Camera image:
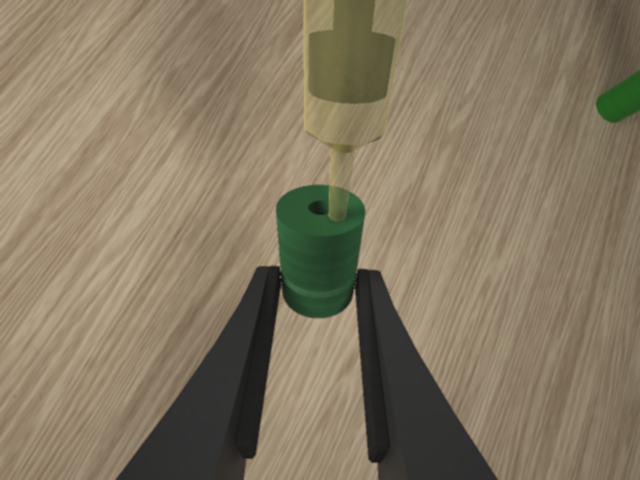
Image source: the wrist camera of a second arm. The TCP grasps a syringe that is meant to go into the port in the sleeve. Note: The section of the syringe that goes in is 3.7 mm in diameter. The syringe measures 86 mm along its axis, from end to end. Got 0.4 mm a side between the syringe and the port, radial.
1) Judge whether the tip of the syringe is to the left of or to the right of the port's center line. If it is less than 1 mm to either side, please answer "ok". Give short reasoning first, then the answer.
Leading end at [337, 216], port at [320, 207]
Gap along the axis ≈ 0.2 mm
Pushed straight in, it lands at [337, 216]
Its miss has a component of 16.9 px to the right
Scale that way ≈ 5.64 px/mm
Offset = 16.9 / 5.64 = 3.0 mm
So: right

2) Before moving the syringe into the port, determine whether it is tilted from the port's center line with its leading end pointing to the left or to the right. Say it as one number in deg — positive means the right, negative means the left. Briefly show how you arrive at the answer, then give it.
Leading end at [337, 216]
20 mm back along its center line: [347, 94]
If it were straight, that would be at [346, 94]
The difference has a component of 0.5 px to the right
At about 7.56 px/mm, that's 0.5 / 7.56 = 0.1 mm
Its rear end leans asin(0.1 / 20) = 0° that way
So: 0

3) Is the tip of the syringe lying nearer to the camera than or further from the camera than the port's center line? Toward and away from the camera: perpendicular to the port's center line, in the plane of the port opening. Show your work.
Leading end at [337, 216], port at [320, 207]
Gap along the axis ≈ 0.2 mm
Pushed straight in, it lands at [337, 216]
Its miss has a component of 8.3 px nearer to the camera
Scale that way ≈ 3.28 px/mm
Offset = 8.3 / 3.28 = 2.5 mm
So: nearer

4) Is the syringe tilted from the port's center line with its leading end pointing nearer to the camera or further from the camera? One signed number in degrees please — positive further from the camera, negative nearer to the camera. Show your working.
Leading end at [337, 216]
20 mm back along its center line: [347, 94]
If it were straight, that would be at [346, 94]
The difference has a component of 0.6 px nearer to the camera
At about 2.25 px/mm, that's 0.6 / 2.25 = 0.3 mm
Its rear end leans asin(0.3 / 20) = 1° that way, so its leading end points further from the camera
So: 1
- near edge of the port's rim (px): [320, 215]
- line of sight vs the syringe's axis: 53°
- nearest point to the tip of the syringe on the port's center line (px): [320, 206]
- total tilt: 1°
